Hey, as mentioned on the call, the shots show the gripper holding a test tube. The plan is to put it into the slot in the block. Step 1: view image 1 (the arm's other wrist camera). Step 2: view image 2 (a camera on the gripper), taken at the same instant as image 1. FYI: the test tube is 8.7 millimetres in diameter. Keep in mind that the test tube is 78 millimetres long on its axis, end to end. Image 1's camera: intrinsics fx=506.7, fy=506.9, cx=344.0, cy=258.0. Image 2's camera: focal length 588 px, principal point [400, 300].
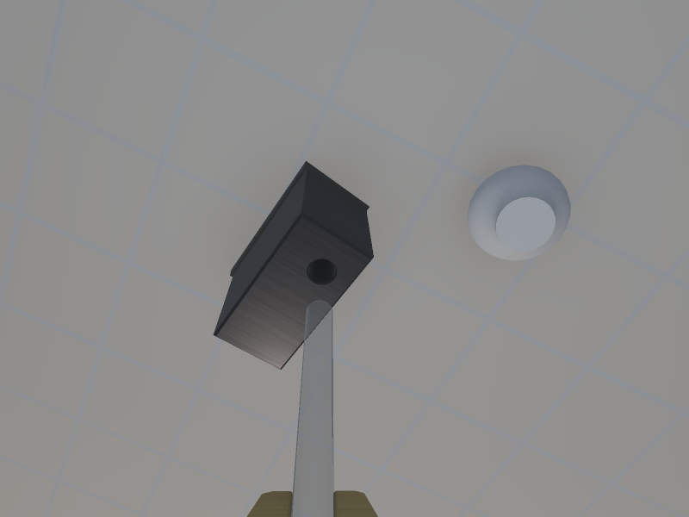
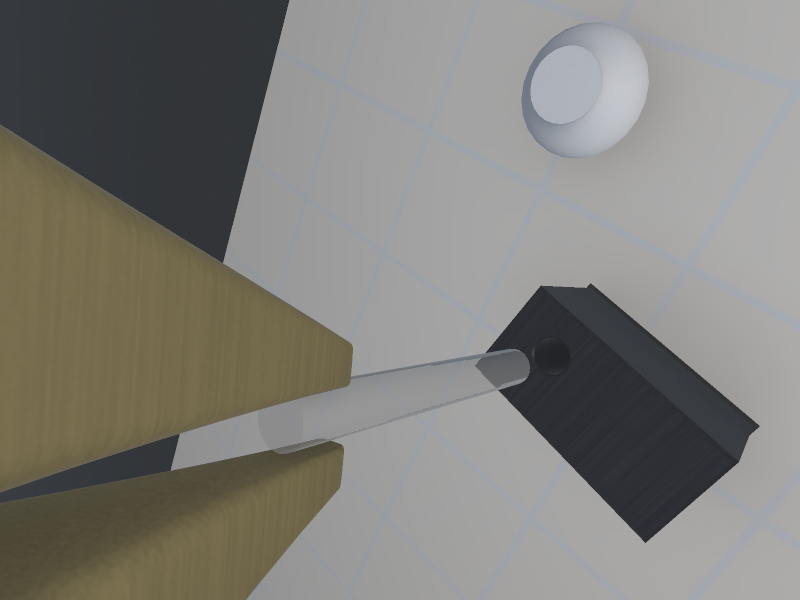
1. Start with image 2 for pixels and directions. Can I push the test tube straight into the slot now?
Yes. It's lined up and straight, so guide it straight in.
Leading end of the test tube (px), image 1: [319, 310]
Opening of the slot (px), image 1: [321, 271]
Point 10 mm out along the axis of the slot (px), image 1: [321, 285]
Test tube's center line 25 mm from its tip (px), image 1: [317, 359]
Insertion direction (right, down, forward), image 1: [-0.02, -0.47, 0.88]
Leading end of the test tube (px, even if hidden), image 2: [514, 366]
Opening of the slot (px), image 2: [551, 356]
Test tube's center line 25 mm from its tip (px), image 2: [466, 377]
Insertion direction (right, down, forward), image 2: [0.57, 0.00, 0.82]
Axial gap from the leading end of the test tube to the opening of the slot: 25.5 mm
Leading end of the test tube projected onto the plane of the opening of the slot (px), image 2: [551, 357]
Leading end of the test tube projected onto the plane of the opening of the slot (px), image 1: [321, 272]
